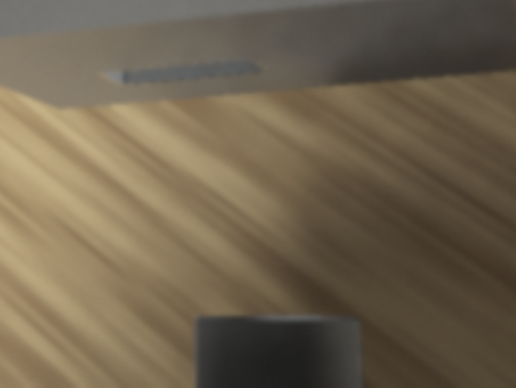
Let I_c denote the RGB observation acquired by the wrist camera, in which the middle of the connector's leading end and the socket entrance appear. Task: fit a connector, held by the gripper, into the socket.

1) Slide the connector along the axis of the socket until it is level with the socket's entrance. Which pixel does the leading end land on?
(264, 68)

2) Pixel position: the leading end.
(276, 316)

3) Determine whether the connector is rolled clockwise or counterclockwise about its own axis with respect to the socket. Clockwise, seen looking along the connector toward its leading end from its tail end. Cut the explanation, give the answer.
Clockwise

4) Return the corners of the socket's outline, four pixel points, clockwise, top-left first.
(100, 73), (249, 59), (265, 71), (122, 84)

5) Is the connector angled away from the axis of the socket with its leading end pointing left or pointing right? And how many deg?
Right, 2°

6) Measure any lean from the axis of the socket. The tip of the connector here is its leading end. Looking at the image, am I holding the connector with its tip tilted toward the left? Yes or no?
No

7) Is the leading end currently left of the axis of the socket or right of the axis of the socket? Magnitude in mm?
Right, 6.7 mm

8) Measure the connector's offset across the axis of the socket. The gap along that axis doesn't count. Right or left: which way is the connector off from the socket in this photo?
It's off to the right.

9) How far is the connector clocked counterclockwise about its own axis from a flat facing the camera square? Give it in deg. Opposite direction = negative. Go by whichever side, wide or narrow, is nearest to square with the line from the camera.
-1

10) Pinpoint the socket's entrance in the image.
(183, 72)

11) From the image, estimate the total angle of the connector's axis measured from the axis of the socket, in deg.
2°
